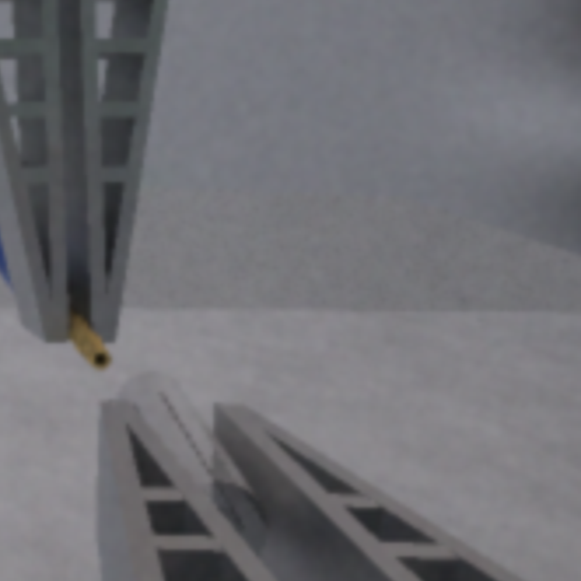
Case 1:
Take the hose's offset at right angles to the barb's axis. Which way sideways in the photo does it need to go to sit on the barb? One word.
left
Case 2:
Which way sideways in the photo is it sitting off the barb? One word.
right
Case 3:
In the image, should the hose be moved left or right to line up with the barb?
Left
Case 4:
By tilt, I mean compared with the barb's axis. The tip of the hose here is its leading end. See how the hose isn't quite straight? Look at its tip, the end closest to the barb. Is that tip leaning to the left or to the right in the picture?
Right
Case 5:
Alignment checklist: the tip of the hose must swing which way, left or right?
left
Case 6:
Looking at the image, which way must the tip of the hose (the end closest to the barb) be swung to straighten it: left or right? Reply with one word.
left
